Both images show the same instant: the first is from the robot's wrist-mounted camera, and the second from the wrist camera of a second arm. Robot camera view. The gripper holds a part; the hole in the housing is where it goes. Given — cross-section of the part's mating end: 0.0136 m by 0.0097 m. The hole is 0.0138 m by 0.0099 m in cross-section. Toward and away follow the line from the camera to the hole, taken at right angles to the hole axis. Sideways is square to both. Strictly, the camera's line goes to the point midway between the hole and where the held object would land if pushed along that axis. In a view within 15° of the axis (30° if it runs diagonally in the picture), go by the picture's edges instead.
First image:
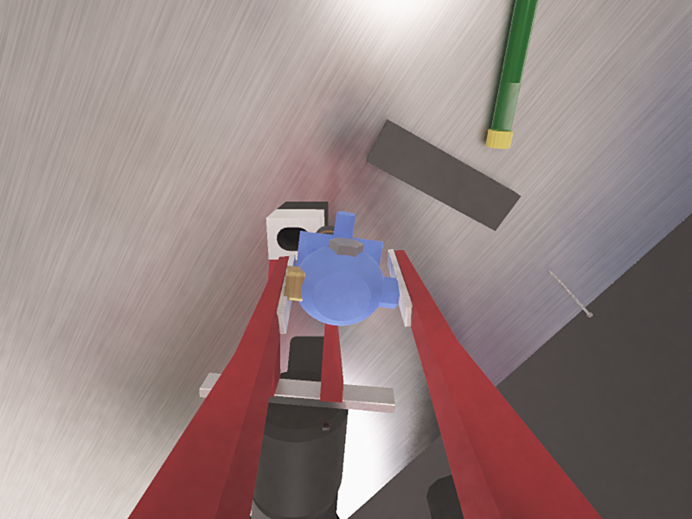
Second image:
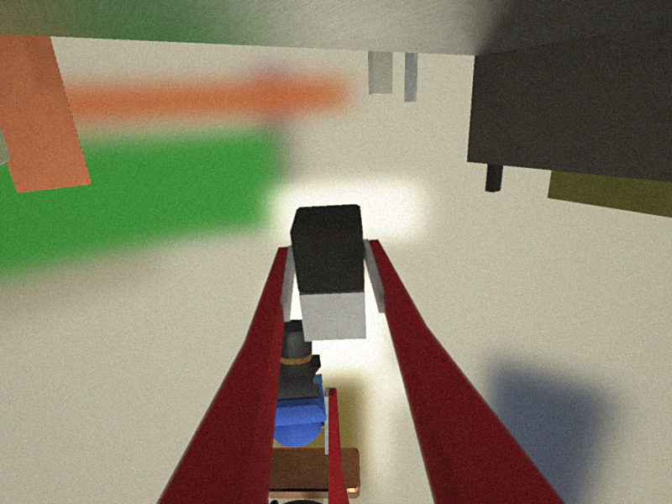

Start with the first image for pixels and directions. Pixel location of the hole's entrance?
(293, 239)
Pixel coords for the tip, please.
(332, 236)
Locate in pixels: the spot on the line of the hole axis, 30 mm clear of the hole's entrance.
(278, 262)
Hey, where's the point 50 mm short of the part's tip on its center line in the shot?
(339, 280)
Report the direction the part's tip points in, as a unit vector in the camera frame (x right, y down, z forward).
[-0.07, -0.30, 0.95]
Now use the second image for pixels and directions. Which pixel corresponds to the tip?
(294, 325)
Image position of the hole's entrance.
(336, 323)
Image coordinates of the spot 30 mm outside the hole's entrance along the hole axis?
(341, 382)
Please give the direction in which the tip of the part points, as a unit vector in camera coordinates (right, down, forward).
[0.04, -0.87, -0.48]
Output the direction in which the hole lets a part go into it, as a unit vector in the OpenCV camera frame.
[-0.07, -0.88, -0.48]
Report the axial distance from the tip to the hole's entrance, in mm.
1 mm
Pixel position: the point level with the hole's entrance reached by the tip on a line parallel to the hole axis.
(294, 322)
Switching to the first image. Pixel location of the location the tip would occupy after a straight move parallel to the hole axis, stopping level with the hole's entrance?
(332, 235)
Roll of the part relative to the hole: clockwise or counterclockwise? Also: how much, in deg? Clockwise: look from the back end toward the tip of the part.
Clockwise, 8.6 deg
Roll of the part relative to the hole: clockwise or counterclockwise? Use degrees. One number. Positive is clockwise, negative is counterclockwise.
8.6
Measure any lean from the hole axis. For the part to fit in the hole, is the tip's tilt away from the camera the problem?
Yes
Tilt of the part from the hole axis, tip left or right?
Left
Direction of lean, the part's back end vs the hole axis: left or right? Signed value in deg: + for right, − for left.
5.6
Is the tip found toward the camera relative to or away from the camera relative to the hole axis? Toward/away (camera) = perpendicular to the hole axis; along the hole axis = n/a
Toward
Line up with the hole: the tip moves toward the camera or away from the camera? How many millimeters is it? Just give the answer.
Away, 8 mm
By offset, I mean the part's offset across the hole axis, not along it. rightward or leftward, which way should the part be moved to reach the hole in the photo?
leftward
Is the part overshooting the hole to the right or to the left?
right
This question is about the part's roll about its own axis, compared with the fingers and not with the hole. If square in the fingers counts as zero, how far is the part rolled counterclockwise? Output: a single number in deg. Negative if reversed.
-11.4
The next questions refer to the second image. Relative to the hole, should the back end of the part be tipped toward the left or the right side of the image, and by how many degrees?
Toward the right side, 6.2 degrees
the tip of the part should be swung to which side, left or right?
left
